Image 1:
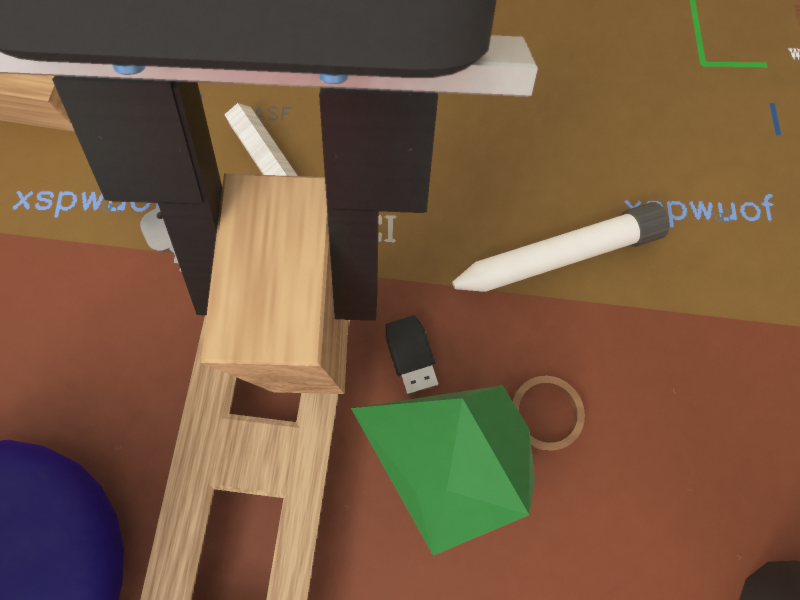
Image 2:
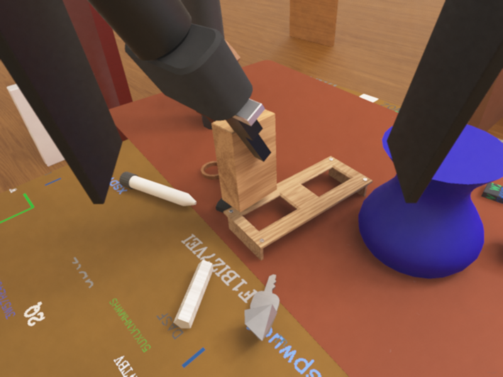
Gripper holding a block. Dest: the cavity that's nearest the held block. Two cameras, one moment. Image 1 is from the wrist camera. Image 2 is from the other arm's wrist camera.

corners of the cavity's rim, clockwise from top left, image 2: (241, 214), (279, 194), (297, 208), (258, 230)
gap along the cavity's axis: 15 mm

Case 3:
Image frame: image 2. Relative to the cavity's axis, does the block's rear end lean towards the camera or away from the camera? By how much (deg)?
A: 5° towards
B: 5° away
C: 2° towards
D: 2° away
D

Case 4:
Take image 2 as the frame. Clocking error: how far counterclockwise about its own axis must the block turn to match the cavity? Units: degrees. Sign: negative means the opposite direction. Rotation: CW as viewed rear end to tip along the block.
-6

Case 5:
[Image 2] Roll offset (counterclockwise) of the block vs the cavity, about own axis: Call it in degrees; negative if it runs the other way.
+6

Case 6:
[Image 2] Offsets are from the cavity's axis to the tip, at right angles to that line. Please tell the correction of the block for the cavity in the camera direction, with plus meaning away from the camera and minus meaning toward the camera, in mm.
-8 mm

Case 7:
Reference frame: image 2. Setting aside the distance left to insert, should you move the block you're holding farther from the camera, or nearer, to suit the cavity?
Nearer
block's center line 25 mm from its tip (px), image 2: (248, 173)
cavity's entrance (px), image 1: (272, 358)
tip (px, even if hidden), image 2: (249, 195)
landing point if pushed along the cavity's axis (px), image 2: (250, 206)
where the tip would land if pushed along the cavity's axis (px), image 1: (318, 339)

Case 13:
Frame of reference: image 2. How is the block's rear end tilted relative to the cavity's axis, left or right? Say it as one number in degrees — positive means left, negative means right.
+1
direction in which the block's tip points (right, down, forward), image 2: [0.06, 0.79, 0.61]
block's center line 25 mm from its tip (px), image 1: (304, 317)
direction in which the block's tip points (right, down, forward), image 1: [-0.04, 0.25, 0.97]
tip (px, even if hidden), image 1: (313, 332)
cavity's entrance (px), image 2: (269, 211)
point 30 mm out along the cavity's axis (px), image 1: (253, 345)

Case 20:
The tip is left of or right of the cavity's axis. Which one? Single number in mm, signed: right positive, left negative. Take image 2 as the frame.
-18

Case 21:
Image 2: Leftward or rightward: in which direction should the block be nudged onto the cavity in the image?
Rightward
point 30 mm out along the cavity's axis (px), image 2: (269, 186)
